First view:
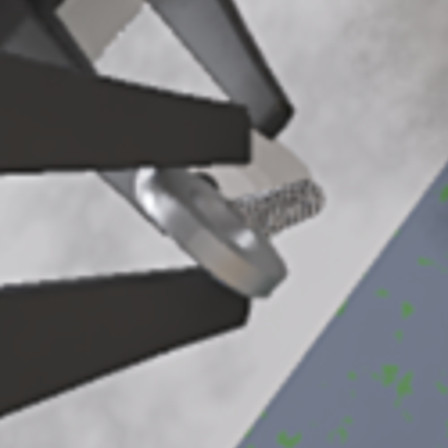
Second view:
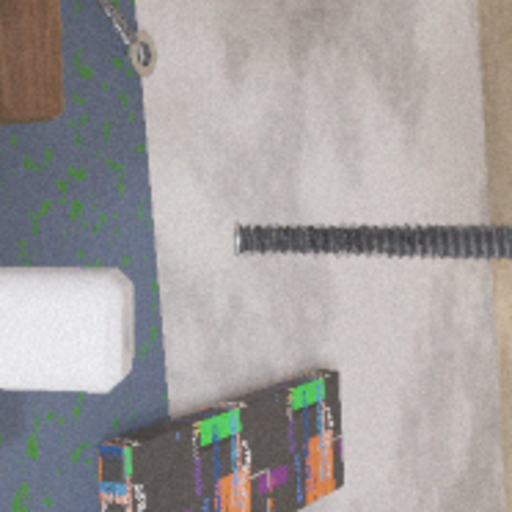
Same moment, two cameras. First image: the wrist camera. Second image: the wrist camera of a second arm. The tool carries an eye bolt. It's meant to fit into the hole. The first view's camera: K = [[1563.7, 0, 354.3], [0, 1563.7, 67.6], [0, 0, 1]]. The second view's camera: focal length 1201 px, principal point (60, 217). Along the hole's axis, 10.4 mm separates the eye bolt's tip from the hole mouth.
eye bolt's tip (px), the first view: (306, 199)
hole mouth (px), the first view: (200, 191)
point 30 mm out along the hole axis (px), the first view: (113, 211)
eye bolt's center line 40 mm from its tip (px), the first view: (204, 233)
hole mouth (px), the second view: (127, 328)
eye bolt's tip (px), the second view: (234, 238)
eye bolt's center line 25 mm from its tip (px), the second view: (476, 241)
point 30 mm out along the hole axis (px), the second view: (436, 336)
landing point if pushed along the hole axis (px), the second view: (138, 237)
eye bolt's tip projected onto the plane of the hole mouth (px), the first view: (325, 192)
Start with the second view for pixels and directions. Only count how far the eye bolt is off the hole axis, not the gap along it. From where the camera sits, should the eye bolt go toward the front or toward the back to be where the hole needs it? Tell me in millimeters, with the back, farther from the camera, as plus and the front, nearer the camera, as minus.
-9.8 mm
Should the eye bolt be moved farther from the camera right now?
No
